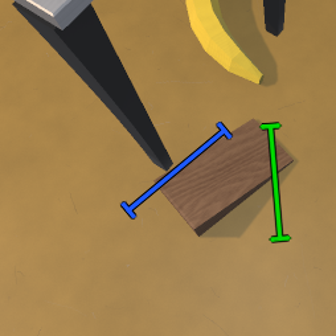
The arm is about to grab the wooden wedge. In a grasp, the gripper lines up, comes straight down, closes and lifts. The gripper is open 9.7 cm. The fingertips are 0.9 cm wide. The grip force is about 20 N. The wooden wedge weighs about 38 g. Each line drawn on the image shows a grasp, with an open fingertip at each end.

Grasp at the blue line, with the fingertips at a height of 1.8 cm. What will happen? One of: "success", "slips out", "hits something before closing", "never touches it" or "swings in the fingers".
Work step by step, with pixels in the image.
Open fingertips: [128, 210] and [224, 130]
Way in: clear.
The fingers overlap it by 0.4 cm from their tips.
They meet a corner or a slope.
That's too steep for friction to hold.
Answer: slips out
